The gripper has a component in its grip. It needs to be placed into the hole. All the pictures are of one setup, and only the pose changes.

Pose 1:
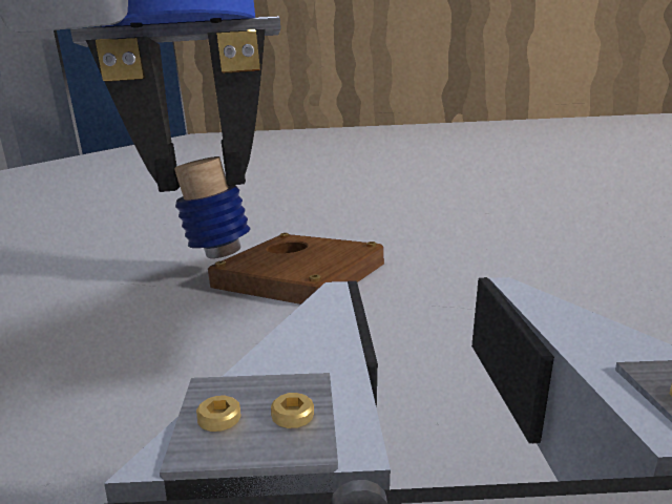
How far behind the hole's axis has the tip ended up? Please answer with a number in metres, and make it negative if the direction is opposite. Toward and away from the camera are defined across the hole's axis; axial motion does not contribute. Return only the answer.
-0.0009
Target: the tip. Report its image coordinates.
(224, 252)
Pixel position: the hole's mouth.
(287, 246)
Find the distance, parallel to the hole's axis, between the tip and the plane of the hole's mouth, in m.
0.0014 m

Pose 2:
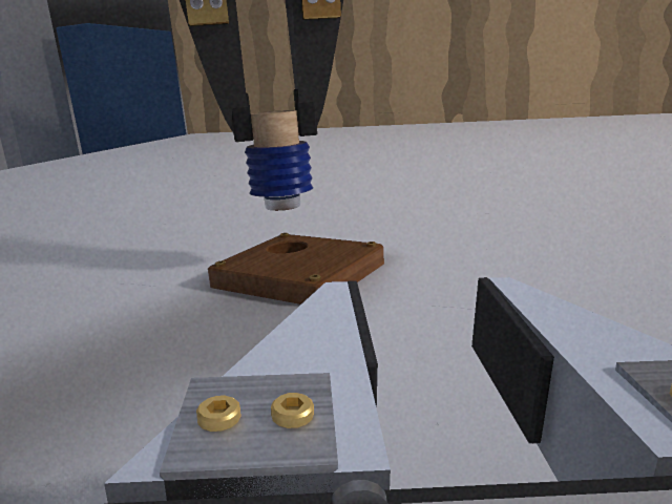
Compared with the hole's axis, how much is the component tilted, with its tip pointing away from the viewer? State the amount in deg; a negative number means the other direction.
0.0
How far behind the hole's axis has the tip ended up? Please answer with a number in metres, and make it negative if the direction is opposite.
0.0000
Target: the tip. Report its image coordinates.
(283, 206)
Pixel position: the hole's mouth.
(287, 246)
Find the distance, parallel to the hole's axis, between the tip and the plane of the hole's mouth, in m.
0.0217 m

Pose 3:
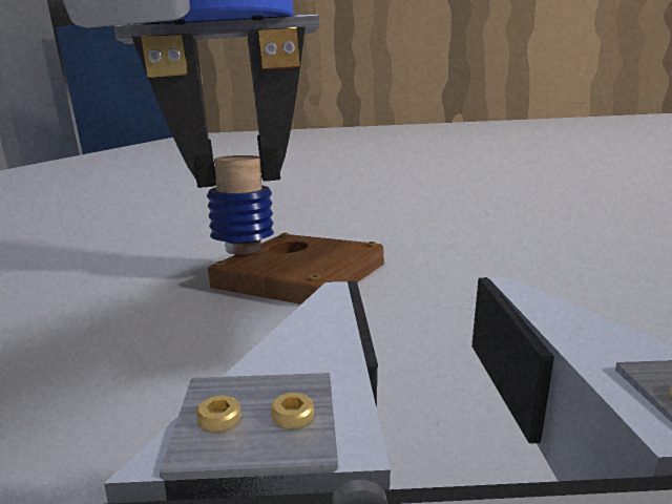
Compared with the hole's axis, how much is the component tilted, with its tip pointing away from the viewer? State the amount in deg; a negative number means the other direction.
-0.5
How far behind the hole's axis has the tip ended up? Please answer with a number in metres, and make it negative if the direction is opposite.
-0.0009
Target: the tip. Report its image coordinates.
(243, 249)
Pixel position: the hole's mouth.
(287, 246)
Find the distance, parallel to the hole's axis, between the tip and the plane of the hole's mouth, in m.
0.0013 m

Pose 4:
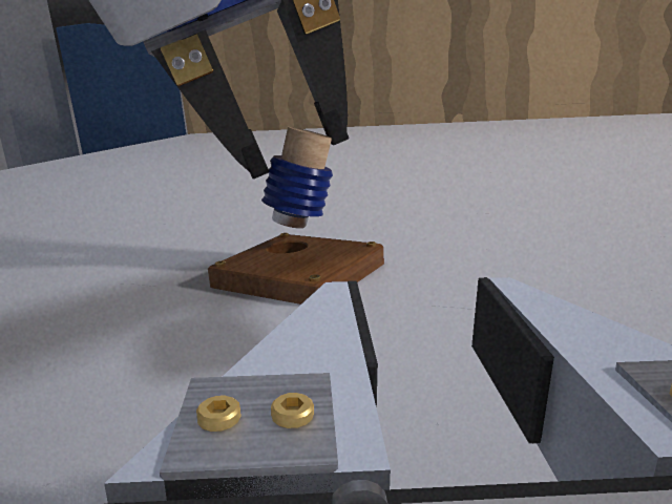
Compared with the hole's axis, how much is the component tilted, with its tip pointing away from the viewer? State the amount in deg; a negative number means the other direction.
-0.1
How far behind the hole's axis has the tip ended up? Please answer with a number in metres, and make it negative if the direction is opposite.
-0.0008
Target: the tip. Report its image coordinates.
(288, 222)
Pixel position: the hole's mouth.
(287, 246)
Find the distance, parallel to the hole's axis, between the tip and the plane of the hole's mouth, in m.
0.0131 m

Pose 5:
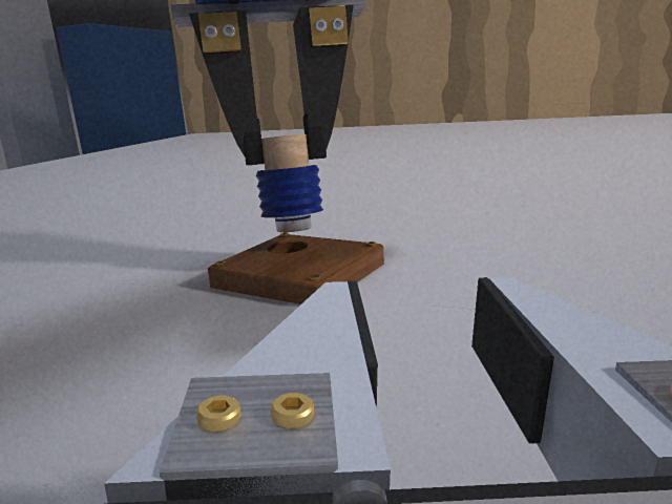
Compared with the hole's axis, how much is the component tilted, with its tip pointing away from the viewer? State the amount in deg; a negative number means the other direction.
-7.1
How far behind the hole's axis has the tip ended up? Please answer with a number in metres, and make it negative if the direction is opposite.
-0.0021
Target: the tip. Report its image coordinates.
(294, 229)
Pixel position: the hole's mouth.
(287, 246)
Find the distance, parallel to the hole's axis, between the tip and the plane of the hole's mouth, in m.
0.0096 m

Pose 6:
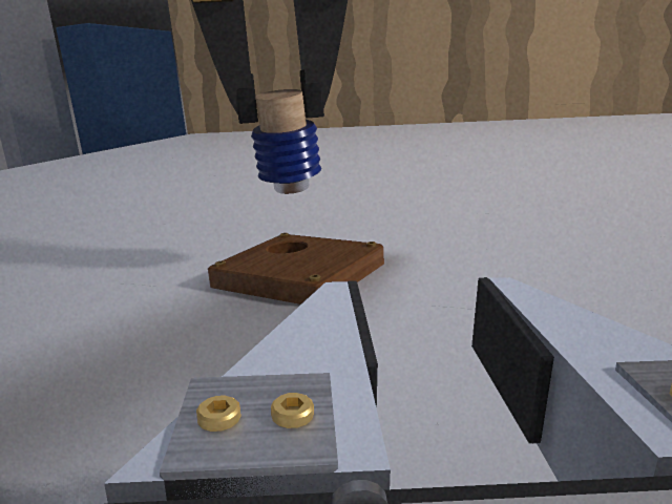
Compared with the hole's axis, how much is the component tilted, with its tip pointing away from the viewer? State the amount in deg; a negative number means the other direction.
9.5
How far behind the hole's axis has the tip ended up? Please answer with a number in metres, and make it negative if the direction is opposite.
0.0028
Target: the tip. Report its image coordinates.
(292, 187)
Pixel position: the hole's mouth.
(287, 246)
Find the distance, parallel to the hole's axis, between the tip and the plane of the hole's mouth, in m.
0.0307 m

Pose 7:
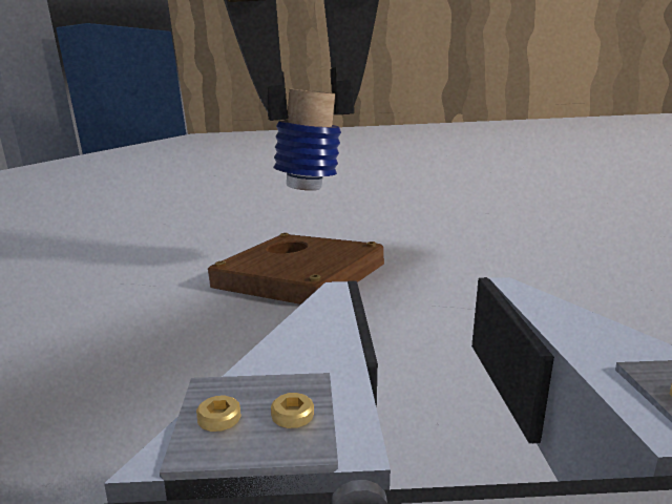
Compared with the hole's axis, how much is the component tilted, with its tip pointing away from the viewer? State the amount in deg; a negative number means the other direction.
1.2
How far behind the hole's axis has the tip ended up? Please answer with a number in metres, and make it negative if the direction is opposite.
0.0016
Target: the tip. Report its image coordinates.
(303, 186)
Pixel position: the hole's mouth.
(287, 246)
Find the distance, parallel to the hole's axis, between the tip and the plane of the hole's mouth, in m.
0.0309 m

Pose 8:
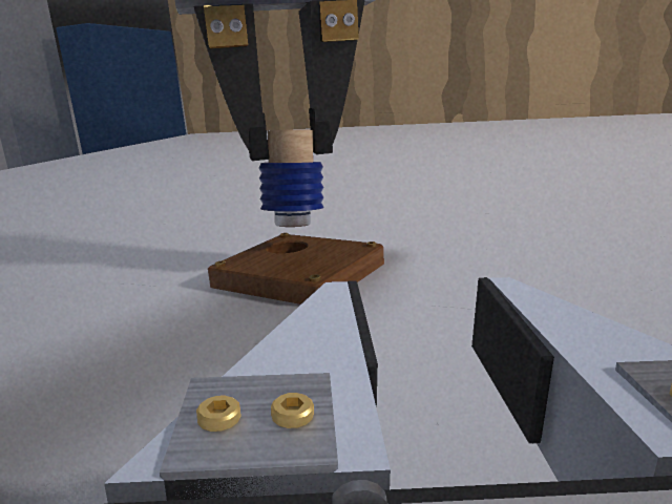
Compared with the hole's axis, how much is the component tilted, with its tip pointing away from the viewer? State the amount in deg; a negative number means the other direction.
-6.5
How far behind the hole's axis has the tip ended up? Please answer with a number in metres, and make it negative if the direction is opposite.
-0.0032
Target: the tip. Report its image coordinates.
(292, 224)
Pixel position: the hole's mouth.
(287, 246)
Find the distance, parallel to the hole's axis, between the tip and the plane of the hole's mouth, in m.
0.0125 m
